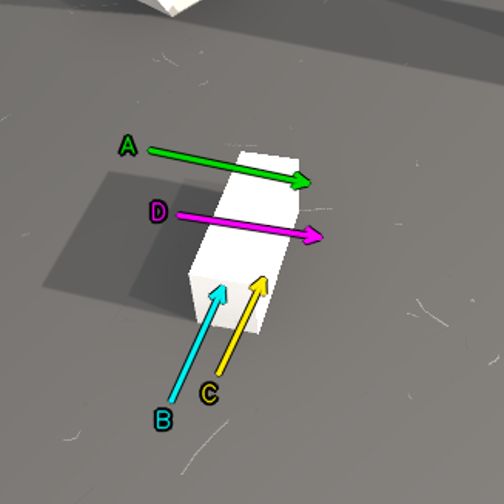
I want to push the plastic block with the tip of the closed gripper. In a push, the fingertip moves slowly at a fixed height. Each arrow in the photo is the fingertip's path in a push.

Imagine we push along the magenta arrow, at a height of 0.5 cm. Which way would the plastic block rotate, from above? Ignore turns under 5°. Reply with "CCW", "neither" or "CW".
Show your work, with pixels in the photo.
The push goes from [179, 215] to [319, 237].
In the photo, it goes mostly right.
The center of mass is at [249, 238]. Projected to the push's height, it's at [250, 253].
The push's line passes above the center of mass.
Pushing right, above the center of mass, turns it clockwise.
Answer: CW
